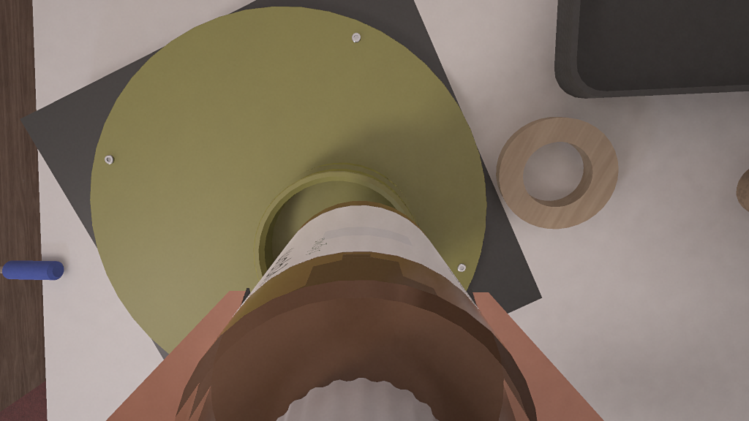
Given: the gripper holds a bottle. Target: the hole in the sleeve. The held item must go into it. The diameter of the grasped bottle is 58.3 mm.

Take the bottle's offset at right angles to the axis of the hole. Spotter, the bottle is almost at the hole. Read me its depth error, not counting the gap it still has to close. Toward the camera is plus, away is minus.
-1.9 mm

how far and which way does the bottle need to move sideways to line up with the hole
9.8 mm left

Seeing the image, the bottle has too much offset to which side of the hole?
The right
